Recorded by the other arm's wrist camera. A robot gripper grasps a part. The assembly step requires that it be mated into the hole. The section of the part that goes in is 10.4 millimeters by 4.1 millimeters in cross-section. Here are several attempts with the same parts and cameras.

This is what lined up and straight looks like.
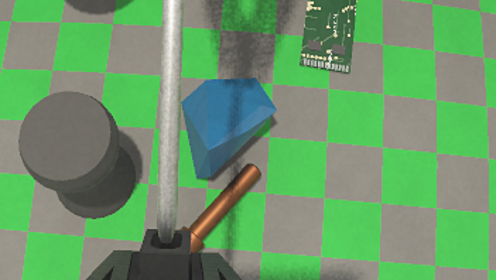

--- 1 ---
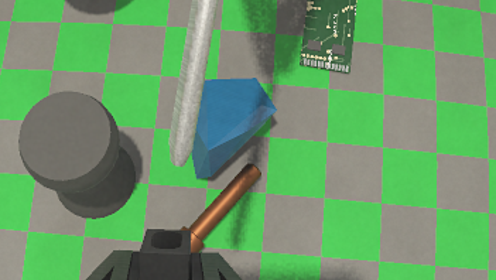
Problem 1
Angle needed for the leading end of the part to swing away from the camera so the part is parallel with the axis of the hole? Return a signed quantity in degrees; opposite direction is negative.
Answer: -2
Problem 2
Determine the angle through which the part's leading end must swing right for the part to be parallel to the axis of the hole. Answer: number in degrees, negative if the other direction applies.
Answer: 8
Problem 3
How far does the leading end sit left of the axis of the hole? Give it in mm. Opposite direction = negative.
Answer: -1.8
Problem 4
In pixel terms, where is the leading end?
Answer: (177, 162)
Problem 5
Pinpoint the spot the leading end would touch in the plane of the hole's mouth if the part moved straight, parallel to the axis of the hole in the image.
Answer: (174, 242)
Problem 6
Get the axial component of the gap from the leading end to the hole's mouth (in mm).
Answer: 17.7

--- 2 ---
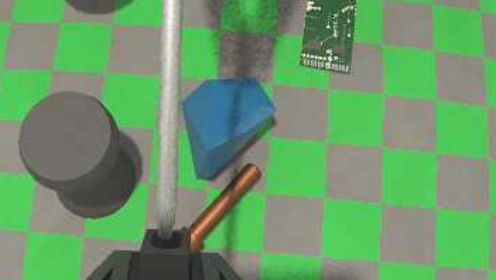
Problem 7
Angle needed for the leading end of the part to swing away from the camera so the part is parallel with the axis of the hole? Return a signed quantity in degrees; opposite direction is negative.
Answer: 0
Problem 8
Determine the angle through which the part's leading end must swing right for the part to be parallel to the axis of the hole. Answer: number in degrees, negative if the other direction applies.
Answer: 0
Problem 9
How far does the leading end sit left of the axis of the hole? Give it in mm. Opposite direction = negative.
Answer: 0.2
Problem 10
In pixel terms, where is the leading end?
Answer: (166, 235)
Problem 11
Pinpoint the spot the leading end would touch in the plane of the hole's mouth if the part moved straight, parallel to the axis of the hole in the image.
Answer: (165, 240)
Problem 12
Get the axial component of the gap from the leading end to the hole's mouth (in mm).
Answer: 1.3

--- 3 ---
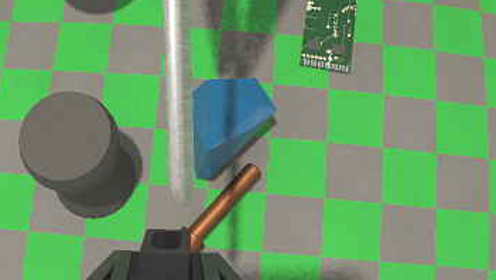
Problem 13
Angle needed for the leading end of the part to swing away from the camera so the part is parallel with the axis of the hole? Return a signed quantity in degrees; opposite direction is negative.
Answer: 6
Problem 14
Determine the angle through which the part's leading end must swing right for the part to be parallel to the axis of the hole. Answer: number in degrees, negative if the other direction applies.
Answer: -3
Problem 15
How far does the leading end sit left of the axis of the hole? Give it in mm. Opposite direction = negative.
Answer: -3.2
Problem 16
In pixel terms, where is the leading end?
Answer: (182, 204)
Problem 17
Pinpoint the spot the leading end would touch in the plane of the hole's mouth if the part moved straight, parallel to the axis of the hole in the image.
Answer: (181, 235)
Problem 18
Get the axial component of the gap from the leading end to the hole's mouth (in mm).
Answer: 7.3

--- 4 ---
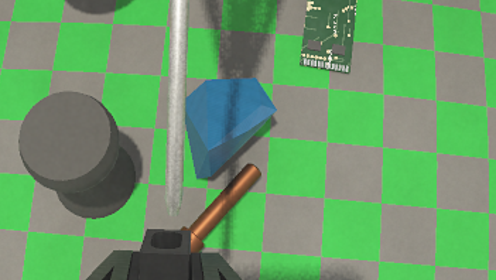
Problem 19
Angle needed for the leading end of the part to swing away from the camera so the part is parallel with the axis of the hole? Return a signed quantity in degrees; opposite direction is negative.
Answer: 0
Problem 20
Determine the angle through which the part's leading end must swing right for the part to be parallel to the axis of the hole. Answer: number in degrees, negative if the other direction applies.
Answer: 0
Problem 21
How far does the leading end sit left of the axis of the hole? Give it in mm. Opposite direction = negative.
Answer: -1.4
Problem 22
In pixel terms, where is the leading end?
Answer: (173, 212)
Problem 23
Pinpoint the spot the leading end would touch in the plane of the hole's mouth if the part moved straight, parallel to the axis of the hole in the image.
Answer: (173, 217)
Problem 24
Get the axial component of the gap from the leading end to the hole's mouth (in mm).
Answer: 1.2

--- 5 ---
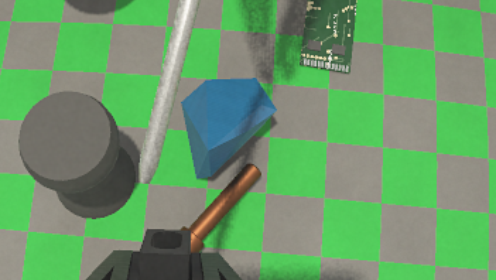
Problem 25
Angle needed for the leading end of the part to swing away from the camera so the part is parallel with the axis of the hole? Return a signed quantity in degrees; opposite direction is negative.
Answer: 0
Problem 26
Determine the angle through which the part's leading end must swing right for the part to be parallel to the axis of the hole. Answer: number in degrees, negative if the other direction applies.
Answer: 12
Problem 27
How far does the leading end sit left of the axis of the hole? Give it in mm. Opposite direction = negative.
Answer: 5.2
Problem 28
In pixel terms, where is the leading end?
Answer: (144, 180)
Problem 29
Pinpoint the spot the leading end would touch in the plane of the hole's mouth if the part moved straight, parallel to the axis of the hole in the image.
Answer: (143, 231)
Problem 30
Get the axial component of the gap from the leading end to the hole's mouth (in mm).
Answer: 12.0
